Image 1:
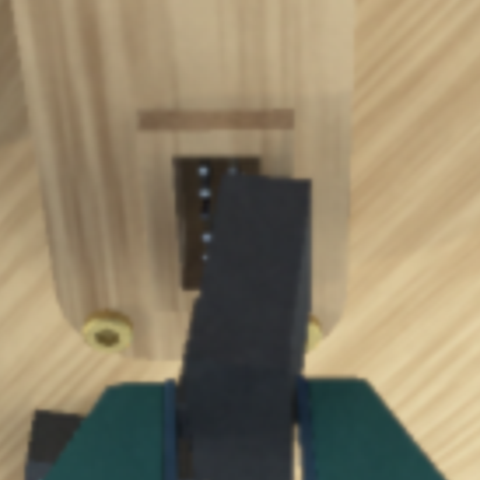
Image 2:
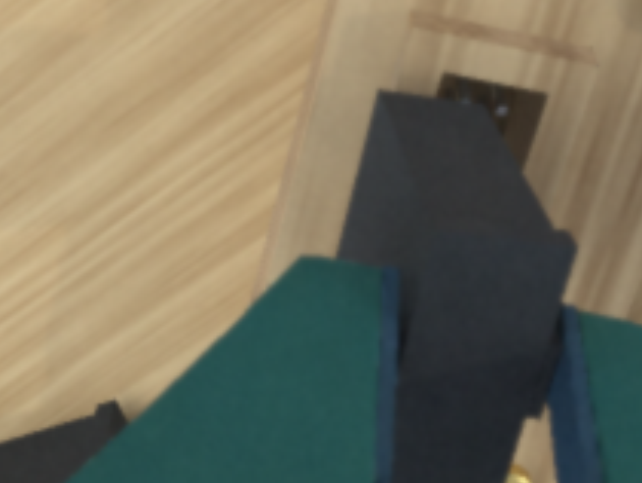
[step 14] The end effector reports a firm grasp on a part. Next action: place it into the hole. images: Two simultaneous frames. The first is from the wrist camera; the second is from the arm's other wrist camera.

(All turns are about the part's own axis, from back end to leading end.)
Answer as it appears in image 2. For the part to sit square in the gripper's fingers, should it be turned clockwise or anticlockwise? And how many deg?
Clockwise, 1°

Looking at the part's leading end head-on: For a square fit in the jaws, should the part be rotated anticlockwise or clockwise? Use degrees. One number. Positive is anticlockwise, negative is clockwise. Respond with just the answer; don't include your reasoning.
1

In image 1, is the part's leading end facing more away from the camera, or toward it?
Away

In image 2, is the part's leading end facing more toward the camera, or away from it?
Away
